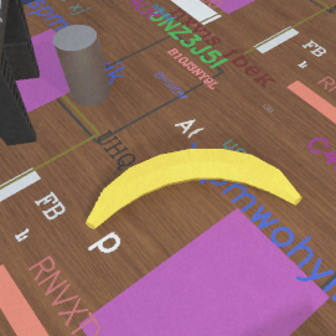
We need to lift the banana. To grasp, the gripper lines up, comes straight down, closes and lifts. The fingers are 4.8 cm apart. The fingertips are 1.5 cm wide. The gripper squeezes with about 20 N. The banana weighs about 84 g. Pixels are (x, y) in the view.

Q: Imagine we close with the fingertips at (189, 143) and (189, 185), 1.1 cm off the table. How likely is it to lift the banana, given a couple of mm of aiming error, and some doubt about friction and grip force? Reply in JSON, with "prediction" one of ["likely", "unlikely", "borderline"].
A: {"prediction": "borderline"}
